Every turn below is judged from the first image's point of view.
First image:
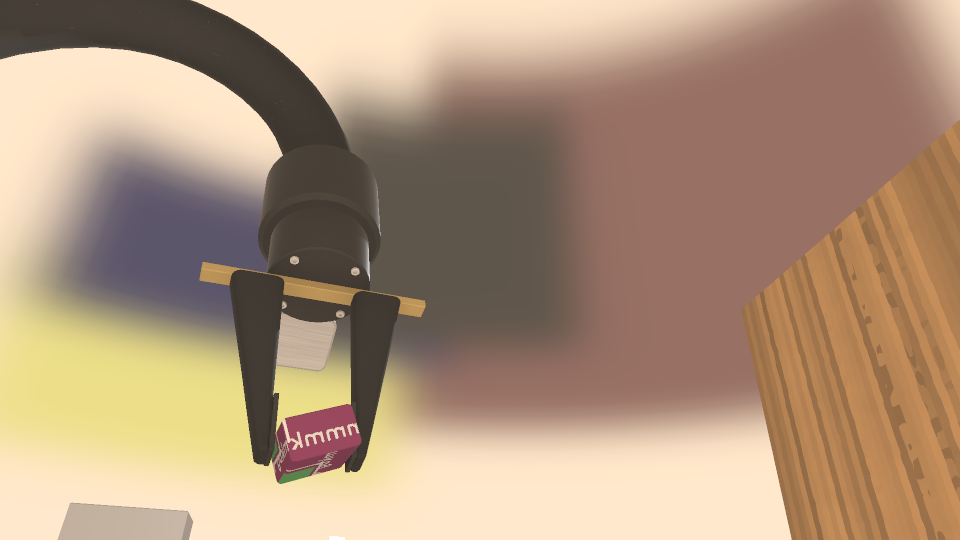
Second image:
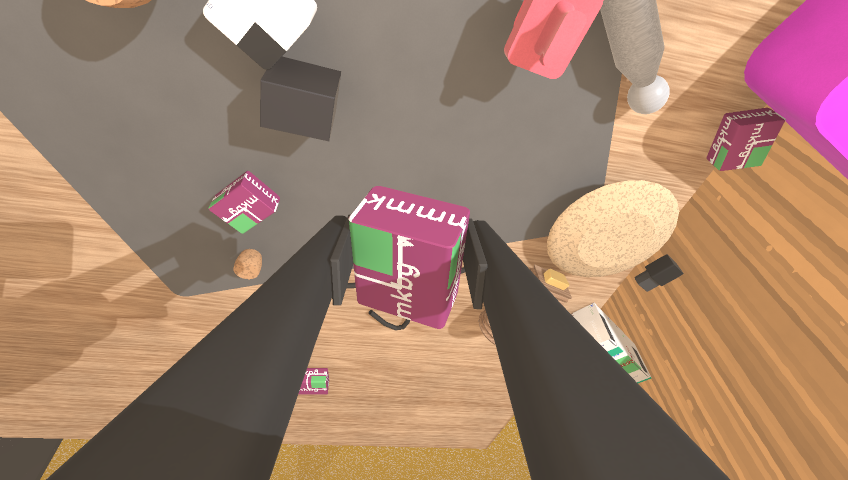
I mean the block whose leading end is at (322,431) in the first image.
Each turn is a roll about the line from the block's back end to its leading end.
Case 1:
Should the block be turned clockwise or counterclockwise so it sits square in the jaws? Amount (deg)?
Clockwise, 20 deg
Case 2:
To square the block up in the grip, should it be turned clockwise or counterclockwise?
Clockwise
